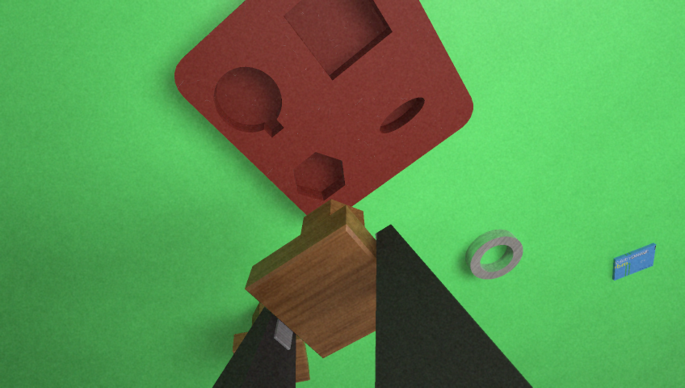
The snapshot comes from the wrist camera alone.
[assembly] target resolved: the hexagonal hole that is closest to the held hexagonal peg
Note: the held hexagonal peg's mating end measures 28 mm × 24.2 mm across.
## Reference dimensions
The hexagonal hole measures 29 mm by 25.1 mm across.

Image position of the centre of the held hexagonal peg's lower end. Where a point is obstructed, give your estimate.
(335, 228)
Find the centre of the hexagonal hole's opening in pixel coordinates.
(319, 177)
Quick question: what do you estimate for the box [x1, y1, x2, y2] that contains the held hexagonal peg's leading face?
[304, 200, 366, 254]
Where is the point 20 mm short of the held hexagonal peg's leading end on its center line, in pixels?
(334, 258)
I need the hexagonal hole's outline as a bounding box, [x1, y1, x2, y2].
[293, 153, 344, 200]
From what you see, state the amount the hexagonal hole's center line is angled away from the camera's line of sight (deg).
29
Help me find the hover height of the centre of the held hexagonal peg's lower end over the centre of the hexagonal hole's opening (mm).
44.5
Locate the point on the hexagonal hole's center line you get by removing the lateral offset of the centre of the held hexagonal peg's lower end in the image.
(331, 228)
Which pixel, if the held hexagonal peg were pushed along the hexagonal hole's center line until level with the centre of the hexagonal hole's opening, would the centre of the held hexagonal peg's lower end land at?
(322, 177)
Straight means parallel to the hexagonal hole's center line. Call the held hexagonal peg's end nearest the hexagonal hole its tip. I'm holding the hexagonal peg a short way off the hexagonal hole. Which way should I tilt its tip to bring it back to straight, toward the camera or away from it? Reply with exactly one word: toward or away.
toward
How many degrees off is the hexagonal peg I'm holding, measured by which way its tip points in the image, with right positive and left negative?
9°
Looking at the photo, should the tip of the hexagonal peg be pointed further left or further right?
It should be pointed further left.
